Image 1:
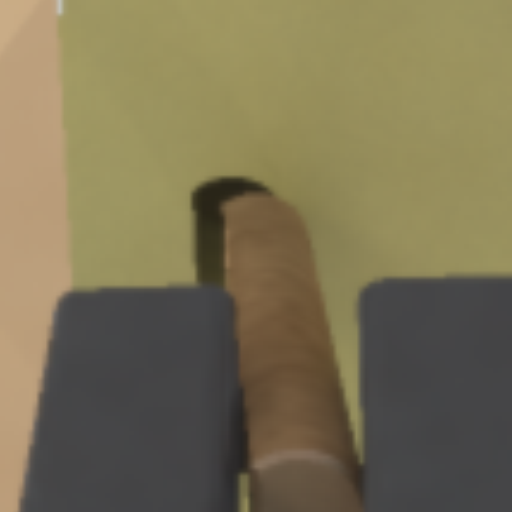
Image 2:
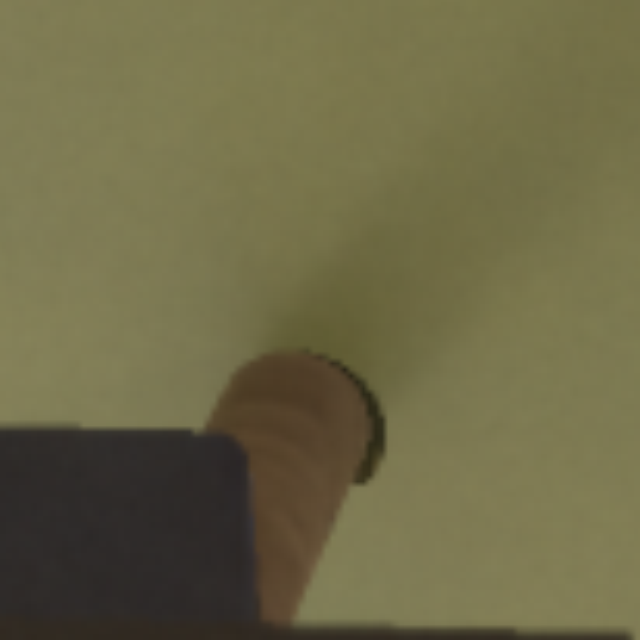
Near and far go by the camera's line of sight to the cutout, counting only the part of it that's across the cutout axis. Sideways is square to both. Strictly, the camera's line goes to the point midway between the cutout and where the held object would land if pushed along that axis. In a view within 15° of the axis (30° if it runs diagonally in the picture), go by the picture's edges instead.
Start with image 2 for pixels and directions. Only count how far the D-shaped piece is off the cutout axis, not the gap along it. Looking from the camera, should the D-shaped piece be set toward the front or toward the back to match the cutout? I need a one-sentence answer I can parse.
It should be set toward the back.
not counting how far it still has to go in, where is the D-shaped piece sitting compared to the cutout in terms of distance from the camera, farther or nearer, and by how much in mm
nearer, 2 mm
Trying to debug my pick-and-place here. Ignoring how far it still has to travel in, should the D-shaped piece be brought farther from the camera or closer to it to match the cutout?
Farther
